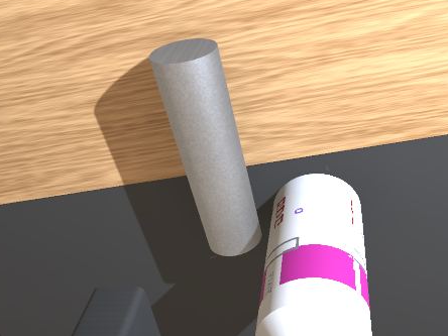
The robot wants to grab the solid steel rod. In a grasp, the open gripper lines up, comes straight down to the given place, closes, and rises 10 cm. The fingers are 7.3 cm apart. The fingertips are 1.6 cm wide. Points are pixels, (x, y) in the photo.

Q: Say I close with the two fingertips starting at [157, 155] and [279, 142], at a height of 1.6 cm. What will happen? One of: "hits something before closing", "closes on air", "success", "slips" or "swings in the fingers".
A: success
